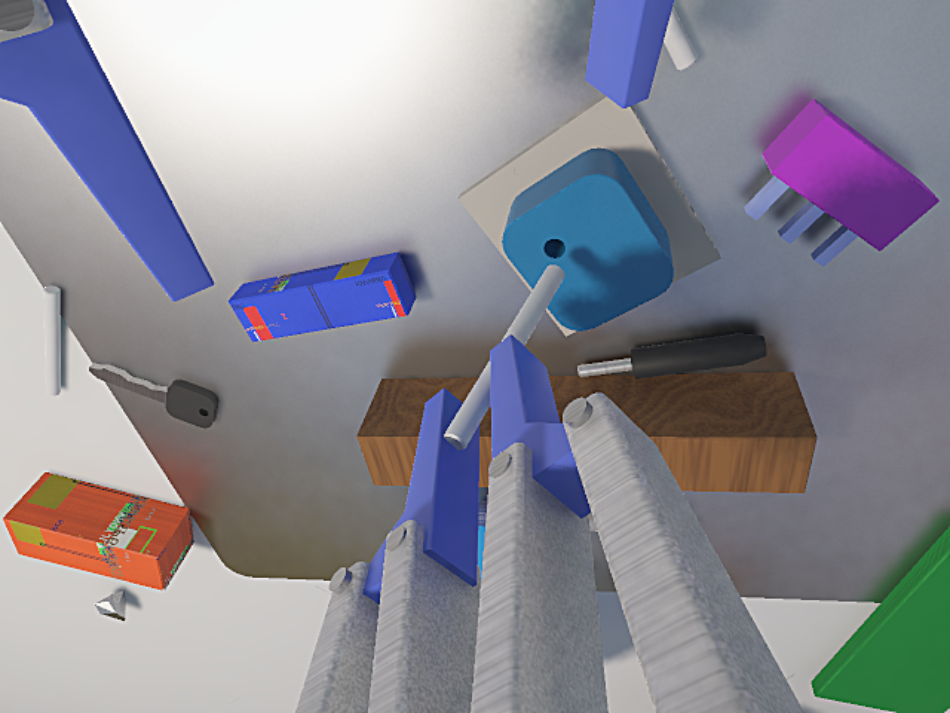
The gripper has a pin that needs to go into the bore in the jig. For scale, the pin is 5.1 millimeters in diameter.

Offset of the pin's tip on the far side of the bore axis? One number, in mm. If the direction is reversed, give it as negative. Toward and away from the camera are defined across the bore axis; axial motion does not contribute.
+1.1

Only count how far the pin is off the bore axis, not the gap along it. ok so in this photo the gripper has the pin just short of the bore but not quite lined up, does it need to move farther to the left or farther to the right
farther to the left

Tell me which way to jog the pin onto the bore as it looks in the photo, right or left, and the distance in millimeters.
Left, 1.1 millimeters

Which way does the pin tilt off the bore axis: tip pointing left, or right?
Right

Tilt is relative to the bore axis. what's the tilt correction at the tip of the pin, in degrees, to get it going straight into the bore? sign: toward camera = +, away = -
-13°
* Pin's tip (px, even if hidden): (555, 271)
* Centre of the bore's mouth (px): (554, 248)
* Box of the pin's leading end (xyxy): [548, 265, 563, 278]
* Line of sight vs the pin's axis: 46°
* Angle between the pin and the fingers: 32°
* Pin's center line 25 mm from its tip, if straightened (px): (548, 328)
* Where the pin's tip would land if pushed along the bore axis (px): (558, 253)
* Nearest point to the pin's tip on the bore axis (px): (552, 267)
